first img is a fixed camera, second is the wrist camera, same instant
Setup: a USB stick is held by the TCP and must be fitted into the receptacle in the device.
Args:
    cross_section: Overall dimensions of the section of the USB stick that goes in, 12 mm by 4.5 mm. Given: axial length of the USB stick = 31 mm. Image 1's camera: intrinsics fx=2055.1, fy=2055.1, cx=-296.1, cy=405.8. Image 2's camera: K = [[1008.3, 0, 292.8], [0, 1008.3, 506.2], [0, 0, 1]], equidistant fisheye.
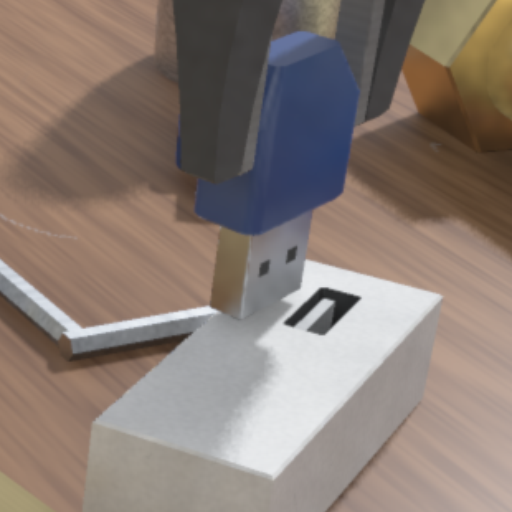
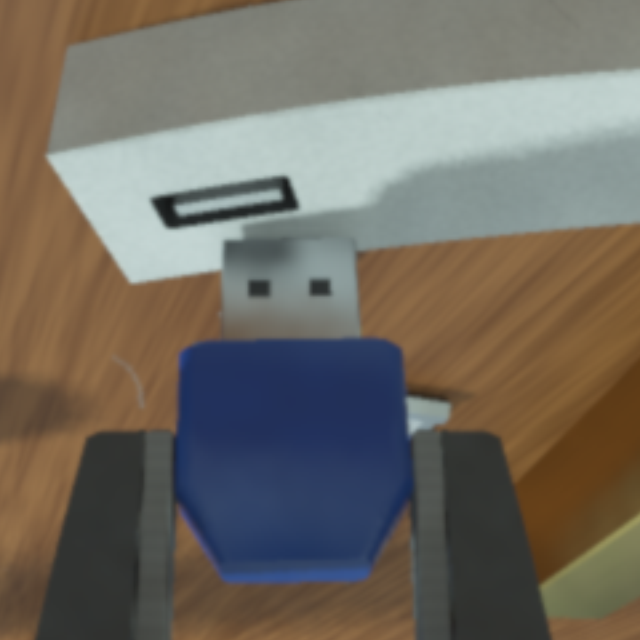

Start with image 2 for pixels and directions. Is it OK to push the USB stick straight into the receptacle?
Not yet. Roll the USB stick 13 degrees counterclockwise, as seen from its rear end. Shift the USB stick 5.8 mm left and 5.4 mm closer to the camera. Then push it straight in.
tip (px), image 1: (255, 299)
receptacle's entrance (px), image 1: (322, 310)
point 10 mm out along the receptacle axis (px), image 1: (336, 232)
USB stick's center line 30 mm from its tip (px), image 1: (290, 54)
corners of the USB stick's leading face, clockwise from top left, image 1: (208, 308), (269, 277), (301, 290), (240, 321)
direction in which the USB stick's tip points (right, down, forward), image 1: [0.01, 0.87, 0.50]
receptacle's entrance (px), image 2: (224, 203)
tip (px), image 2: (288, 250)
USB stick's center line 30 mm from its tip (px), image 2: (295, 562)
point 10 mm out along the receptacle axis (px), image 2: (220, 297)
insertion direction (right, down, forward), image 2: [0.00, -0.93, 0.36]
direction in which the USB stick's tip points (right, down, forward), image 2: [-0.02, -0.93, 0.37]
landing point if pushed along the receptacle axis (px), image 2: (288, 240)
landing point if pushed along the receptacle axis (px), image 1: (253, 307)
